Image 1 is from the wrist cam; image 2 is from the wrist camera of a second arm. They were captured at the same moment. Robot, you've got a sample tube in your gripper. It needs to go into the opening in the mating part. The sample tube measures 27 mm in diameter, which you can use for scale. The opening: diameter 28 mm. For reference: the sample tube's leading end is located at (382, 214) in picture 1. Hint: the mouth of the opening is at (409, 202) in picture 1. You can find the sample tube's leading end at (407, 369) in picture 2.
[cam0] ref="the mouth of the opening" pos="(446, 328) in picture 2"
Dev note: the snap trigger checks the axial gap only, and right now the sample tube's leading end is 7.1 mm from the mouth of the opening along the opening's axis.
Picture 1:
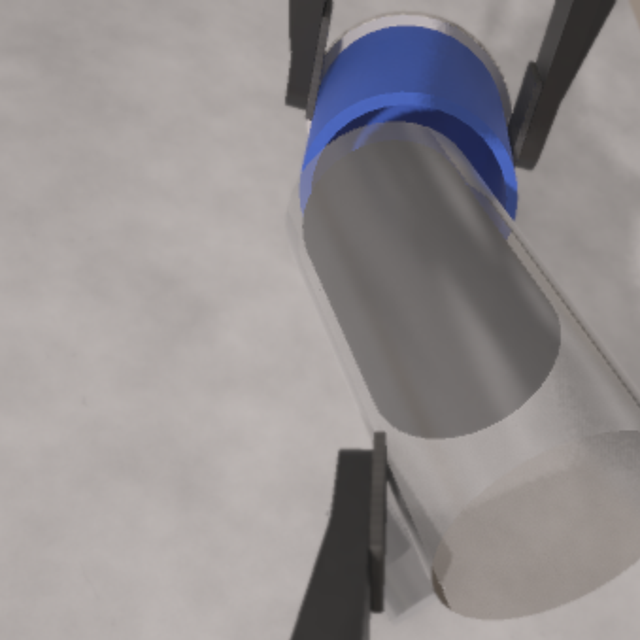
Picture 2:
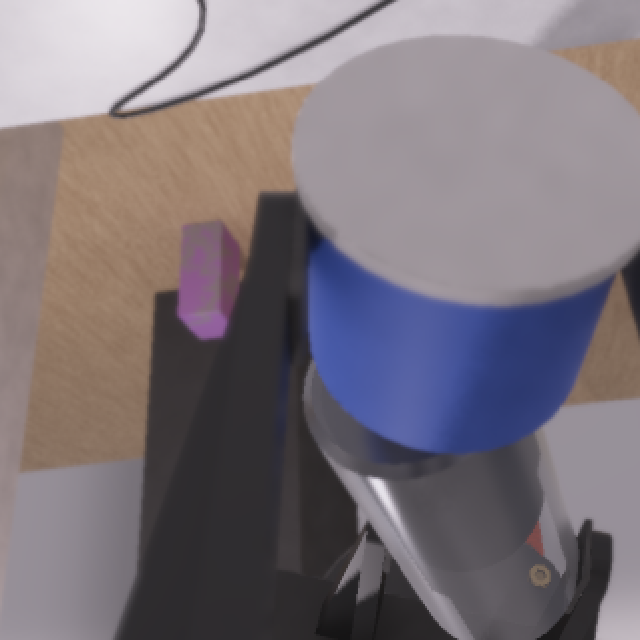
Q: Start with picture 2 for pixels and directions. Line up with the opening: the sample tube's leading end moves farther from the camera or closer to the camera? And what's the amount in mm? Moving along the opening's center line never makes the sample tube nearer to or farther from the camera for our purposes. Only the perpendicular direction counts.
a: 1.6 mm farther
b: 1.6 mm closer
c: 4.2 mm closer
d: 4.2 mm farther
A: a

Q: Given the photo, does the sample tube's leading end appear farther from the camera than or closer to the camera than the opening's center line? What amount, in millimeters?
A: Closer, 1.6 mm

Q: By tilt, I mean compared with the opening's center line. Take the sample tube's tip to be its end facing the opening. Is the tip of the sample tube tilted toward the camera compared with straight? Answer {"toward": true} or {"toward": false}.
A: {"toward": true}

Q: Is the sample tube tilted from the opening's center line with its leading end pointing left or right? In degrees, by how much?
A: Left, 19 degrees
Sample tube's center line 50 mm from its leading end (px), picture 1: (532, 476)
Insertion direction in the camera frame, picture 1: [-0.06, -0.69, 0.72]
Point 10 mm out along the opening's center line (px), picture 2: (438, 376)
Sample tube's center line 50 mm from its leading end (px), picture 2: (488, 541)
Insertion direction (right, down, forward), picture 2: [0.09, -0.71, -0.70]
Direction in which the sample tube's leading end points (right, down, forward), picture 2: [-0.24, -0.69, -0.68]
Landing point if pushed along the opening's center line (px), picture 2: (412, 334)
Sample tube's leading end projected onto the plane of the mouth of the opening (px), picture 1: (383, 189)

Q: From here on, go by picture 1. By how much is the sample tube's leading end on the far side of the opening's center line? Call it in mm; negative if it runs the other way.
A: -1.7
